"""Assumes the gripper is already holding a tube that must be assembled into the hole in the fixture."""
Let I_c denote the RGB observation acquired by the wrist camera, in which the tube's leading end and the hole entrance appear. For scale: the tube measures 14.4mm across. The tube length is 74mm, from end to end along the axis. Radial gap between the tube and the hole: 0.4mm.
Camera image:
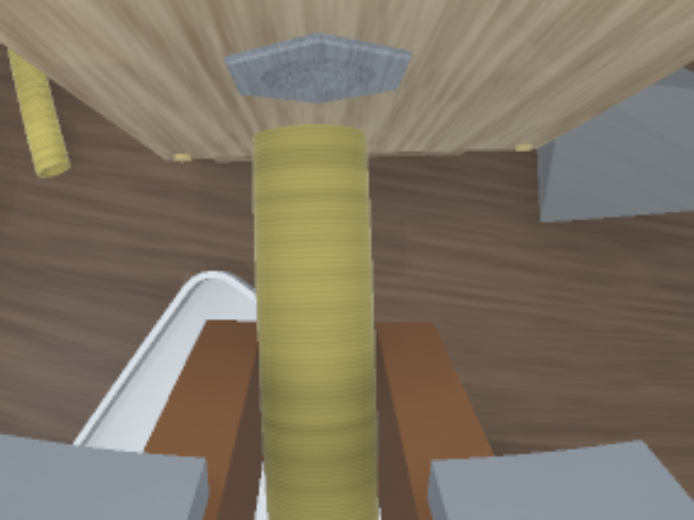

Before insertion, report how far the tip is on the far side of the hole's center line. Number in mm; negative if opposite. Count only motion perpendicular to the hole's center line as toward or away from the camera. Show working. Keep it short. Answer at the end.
Tip at (309, 138), hole at (318, 77)
Gap along the axis ≈ 9.0 mm
Pushed straight in, it lands at (307, 70)
Its miss has a component of 7.7 px to the near side
Scale that way ≈ 2.39 px/mm
Offset = 7.7 / 2.39 = 3.2 mm
=> -3.2

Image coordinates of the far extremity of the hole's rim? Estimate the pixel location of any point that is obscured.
(318, 93)

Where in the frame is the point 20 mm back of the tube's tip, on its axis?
(314, 298)

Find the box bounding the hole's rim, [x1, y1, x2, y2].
[261, 58, 375, 93]

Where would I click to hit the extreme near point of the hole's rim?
(318, 58)

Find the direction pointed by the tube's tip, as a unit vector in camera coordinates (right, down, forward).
[-0.03, -0.99, 0.11]

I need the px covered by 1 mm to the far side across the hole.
2.3

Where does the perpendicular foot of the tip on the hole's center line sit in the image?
(320, 142)
